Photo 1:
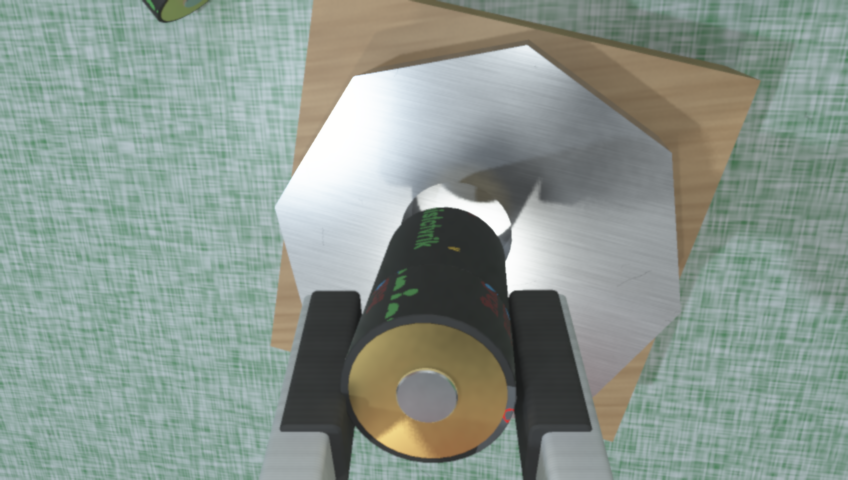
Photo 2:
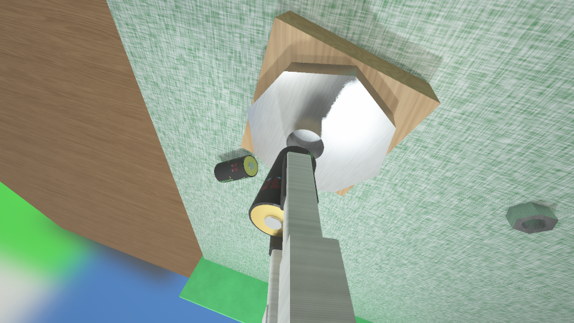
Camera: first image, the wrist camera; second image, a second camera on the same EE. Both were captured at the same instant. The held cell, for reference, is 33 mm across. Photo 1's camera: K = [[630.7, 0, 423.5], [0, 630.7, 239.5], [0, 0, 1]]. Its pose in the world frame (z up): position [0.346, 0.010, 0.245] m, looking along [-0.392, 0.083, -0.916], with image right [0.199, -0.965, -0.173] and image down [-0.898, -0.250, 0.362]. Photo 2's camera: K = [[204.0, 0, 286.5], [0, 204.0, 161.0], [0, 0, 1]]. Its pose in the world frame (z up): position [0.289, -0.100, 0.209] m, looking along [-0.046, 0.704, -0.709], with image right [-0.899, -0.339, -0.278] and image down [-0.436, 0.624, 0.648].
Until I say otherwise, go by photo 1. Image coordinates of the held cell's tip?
[445, 262]

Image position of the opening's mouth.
[455, 236]

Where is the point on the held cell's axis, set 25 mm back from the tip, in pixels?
[439, 304]

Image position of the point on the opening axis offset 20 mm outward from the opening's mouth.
[446, 261]

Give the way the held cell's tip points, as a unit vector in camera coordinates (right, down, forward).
[0.09, -0.37, 0.93]

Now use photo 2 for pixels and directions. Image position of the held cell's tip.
[296, 162]

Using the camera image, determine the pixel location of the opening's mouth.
[304, 145]

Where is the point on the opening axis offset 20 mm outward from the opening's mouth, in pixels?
[299, 159]

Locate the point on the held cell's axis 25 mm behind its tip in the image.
[288, 182]

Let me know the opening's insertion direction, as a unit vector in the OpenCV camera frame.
[0.28, -0.65, 0.71]

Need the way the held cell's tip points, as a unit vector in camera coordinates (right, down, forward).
[0.26, -0.58, 0.77]

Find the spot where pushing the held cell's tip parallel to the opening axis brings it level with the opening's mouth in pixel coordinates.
[303, 145]

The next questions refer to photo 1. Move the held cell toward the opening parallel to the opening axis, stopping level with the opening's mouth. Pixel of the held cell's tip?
[456, 232]

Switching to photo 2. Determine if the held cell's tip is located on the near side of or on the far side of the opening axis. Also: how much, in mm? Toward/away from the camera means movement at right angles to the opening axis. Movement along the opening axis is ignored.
Near side, 0.2 mm

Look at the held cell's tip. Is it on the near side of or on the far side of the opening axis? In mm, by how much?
Near side, 0.2 mm

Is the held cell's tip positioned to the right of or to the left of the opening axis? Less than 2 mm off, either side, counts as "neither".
neither

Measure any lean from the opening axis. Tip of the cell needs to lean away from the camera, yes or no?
No

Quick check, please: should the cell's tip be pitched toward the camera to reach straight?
Yes

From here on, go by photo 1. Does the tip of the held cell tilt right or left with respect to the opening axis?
Left

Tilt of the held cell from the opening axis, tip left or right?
Left

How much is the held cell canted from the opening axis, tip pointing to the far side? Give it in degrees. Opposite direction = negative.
2

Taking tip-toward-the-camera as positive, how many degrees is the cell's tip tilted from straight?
-2 degrees
